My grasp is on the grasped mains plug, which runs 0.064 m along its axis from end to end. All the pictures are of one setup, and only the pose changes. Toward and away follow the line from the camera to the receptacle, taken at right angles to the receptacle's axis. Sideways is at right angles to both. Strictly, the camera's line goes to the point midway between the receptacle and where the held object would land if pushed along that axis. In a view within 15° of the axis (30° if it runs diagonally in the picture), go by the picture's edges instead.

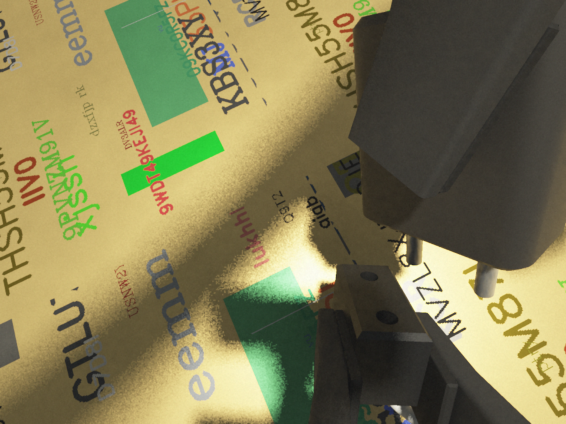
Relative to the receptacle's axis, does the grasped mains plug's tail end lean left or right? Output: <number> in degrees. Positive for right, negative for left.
-7
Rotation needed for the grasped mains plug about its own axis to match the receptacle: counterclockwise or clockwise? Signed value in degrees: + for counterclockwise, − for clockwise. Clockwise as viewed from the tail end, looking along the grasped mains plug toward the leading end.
-37
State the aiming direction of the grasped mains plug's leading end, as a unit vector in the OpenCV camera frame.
[0.16, 0.87, 0.46]

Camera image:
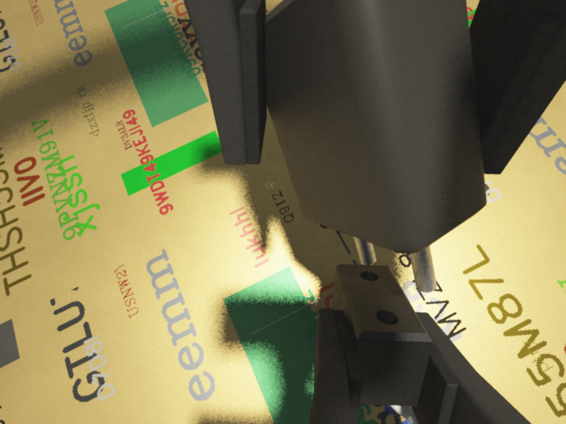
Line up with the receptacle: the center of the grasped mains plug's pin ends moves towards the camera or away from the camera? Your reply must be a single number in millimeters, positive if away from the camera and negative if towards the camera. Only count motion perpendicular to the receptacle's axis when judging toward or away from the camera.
3.7
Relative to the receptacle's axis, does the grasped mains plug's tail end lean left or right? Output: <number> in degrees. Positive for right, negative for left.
-18
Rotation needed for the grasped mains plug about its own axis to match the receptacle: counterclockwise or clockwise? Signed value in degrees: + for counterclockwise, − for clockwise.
-30
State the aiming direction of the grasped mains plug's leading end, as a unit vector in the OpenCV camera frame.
[0.30, 0.89, 0.33]

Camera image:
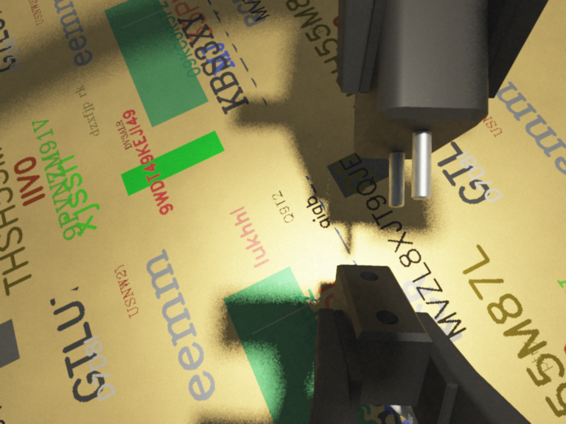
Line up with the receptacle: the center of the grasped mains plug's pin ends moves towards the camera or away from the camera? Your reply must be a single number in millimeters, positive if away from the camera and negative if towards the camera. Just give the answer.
-8.8
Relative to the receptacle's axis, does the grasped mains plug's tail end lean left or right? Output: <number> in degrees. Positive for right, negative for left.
-8
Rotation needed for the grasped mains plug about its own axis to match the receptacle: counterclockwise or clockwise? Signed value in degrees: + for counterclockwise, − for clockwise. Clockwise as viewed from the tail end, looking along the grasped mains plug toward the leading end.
2
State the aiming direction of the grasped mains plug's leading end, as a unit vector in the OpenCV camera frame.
[-0.04, 1.00, -0.08]

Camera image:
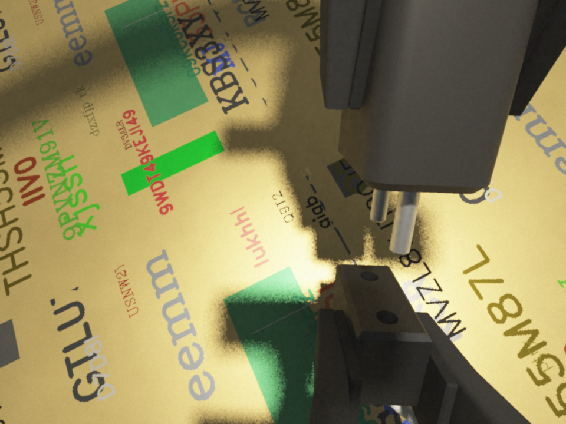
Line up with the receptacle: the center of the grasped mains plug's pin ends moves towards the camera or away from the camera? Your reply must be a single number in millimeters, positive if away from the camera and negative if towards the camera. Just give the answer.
0.0
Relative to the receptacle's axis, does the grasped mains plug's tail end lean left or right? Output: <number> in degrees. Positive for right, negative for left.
0
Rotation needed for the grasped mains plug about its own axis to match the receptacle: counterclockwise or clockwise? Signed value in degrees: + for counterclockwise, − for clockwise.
0
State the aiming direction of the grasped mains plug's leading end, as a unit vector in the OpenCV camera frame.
[-0.03, 0.94, 0.35]

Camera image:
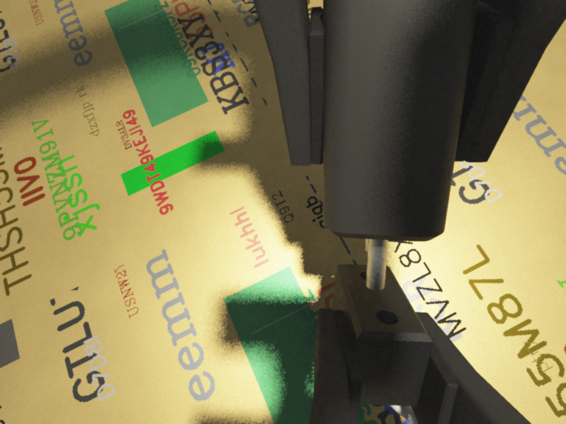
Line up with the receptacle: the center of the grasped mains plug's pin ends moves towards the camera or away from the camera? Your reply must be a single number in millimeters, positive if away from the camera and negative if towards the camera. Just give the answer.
-0.8
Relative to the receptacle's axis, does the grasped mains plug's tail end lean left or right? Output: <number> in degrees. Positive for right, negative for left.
-4
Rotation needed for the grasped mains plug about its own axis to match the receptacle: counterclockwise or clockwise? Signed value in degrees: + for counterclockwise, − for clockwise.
12
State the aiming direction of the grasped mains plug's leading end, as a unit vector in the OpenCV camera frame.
[0.04, 0.94, 0.35]

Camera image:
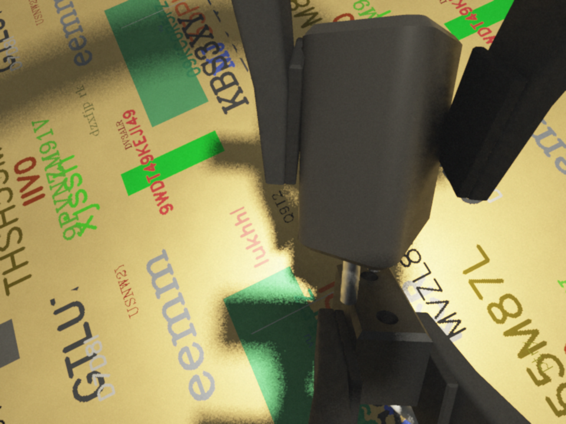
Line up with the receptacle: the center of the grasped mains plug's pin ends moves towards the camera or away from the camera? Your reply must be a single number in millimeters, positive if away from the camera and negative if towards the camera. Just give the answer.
-2.8
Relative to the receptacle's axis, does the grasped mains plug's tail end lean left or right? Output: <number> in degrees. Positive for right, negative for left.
-1
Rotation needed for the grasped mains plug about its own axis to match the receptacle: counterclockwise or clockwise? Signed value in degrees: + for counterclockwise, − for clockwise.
34
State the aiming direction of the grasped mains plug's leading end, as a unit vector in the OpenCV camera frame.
[0.00, 0.93, 0.37]

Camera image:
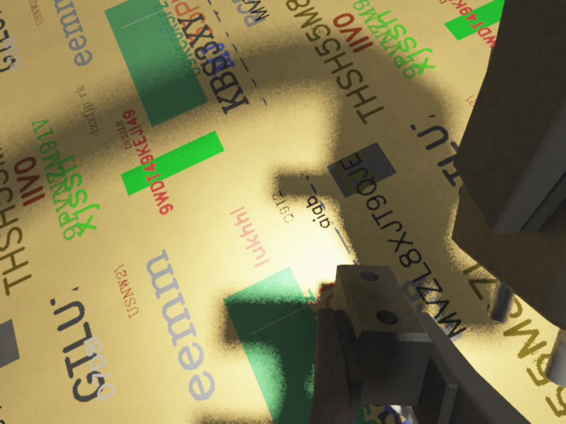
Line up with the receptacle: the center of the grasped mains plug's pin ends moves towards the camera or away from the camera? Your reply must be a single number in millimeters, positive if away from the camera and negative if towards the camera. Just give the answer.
1.2
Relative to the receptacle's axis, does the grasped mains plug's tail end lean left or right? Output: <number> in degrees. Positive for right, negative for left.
-1
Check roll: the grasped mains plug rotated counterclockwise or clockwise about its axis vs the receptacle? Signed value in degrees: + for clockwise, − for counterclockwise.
0
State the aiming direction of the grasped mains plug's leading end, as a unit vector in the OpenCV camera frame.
[-0.04, 0.95, 0.31]
